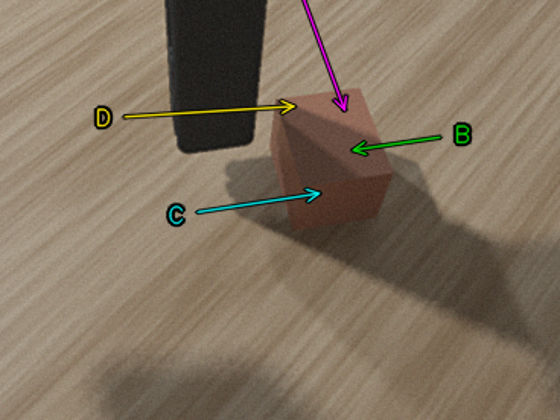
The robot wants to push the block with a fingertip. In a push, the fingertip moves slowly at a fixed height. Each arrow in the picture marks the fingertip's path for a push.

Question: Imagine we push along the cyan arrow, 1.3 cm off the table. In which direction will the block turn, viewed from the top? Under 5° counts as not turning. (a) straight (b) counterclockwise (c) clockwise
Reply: b
